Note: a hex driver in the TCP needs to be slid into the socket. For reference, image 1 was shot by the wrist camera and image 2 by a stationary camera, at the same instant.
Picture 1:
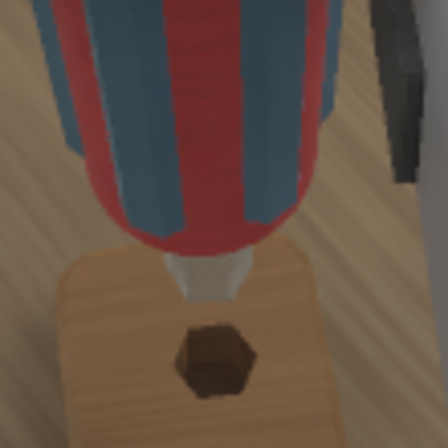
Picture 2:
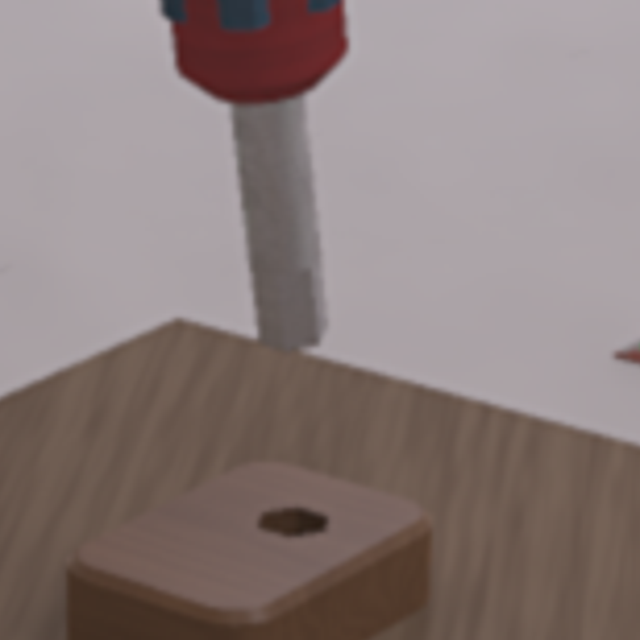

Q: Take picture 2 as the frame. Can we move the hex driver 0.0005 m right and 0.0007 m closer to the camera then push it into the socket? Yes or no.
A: No. Tilt the hex driver's top 7.2° right and 4.7° farther from the camera, pivoting on its lower end. Roll it 8.0° counterclockwise, as seen from its top. Then make that move, and slide it straight in.
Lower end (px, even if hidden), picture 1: (209, 267)
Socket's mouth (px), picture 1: (215, 360)
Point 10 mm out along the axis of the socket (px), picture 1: (216, 322)
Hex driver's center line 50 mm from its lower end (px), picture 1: (194, 68)
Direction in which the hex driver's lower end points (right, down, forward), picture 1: [0.04, 0.47, 0.88]
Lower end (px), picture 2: (293, 339)
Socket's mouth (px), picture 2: (293, 522)
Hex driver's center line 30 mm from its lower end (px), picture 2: (266, 92)
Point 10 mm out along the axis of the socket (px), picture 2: (295, 443)
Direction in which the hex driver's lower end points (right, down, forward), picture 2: [0.14, 0.85, 0.51]
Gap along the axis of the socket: 0.0225 m
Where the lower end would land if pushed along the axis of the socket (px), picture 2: (288, 519)
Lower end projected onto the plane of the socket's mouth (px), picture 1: (206, 359)
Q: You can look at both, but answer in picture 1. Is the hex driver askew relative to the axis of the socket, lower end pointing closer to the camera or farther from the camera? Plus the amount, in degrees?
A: Farther, 8.4°
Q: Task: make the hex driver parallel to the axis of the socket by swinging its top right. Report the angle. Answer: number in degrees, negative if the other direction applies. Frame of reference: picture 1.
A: 1.7
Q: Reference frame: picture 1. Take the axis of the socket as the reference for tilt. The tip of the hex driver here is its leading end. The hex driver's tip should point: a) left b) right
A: a
